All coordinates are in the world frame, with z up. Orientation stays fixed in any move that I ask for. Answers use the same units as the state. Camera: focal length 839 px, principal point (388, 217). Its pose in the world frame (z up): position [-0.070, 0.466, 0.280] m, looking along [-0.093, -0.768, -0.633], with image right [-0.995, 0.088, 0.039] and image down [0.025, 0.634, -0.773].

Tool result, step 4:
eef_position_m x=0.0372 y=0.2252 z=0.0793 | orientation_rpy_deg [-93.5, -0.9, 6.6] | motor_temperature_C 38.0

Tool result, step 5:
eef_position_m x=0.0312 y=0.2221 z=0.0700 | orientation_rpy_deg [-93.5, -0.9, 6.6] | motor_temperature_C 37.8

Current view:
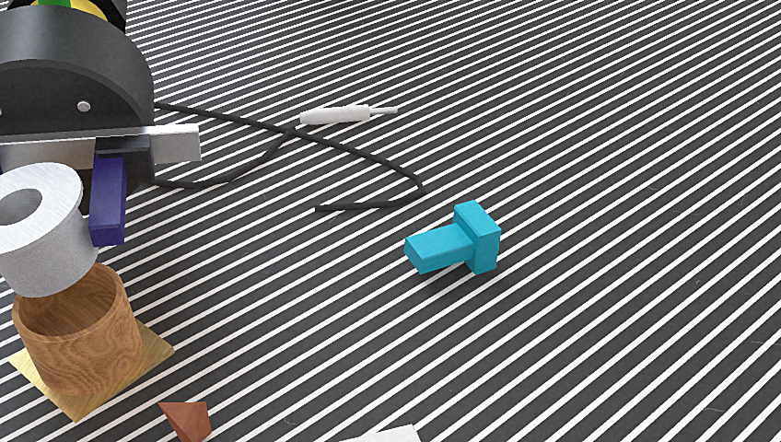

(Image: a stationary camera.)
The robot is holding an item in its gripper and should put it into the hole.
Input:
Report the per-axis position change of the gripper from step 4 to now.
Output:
x=-0.0060 y=-0.0031 z=-0.0093
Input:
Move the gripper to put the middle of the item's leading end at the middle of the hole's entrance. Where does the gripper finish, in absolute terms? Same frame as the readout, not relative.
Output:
x=0.0299 y=0.2223 z=0.0500
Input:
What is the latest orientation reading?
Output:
[-93.5, -0.9, 6.6]
